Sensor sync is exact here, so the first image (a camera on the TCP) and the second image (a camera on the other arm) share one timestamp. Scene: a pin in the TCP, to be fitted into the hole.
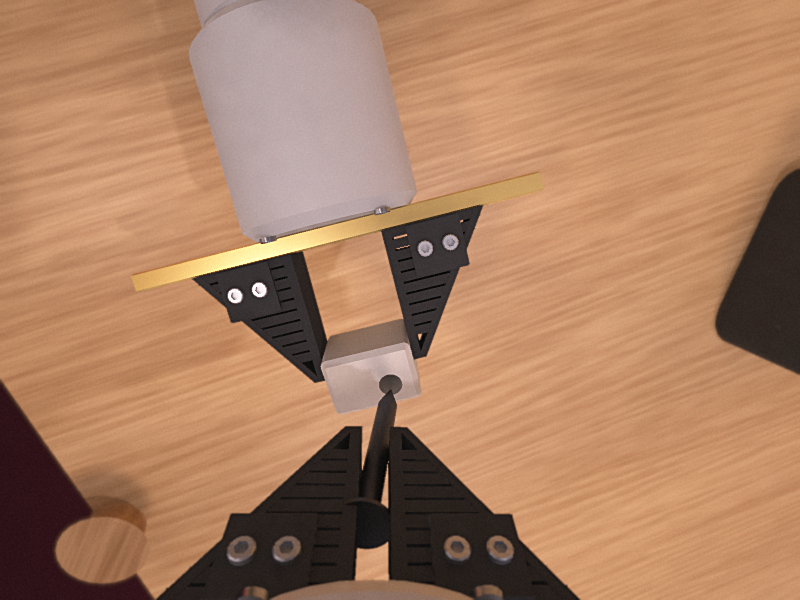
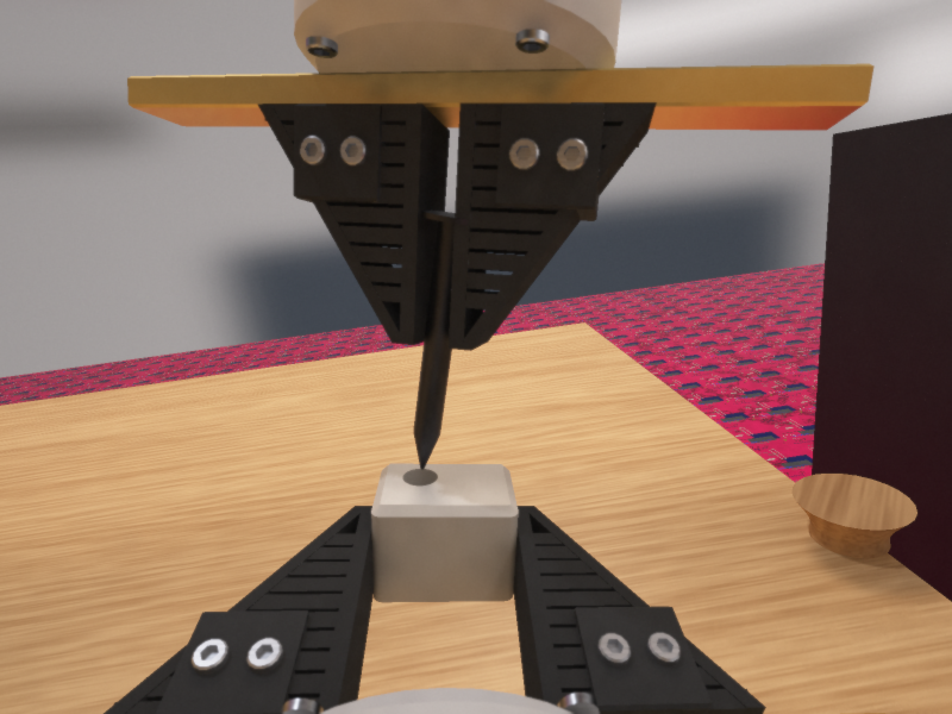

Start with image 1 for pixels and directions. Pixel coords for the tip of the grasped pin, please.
[390, 390]
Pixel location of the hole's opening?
[390, 384]
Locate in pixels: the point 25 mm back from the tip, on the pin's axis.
[380, 438]
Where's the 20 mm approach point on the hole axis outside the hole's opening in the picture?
[391, 421]
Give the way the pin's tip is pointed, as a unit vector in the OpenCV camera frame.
[0.08, -0.33, 0.94]
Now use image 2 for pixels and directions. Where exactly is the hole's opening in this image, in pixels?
[420, 477]
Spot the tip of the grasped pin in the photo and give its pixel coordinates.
[422, 468]
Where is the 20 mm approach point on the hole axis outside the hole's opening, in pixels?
[420, 391]
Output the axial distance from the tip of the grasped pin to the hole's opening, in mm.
1.4
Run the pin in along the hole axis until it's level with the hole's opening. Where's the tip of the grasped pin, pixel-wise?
[422, 474]
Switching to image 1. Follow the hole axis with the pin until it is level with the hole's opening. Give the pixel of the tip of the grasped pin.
[390, 388]
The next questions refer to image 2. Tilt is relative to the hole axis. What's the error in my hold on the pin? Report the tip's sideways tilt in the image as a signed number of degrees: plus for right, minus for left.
-6.3°
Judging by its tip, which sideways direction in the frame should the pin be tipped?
Right
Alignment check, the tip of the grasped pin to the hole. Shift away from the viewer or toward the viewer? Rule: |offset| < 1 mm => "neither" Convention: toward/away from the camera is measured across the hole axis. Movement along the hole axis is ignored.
toward
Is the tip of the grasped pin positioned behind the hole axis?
yes
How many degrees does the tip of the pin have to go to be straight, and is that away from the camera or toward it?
2.5°, toward the camera
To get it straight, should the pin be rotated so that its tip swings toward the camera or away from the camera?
Toward the camera
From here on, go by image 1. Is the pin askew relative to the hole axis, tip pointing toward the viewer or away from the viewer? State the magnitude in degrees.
0.7° away
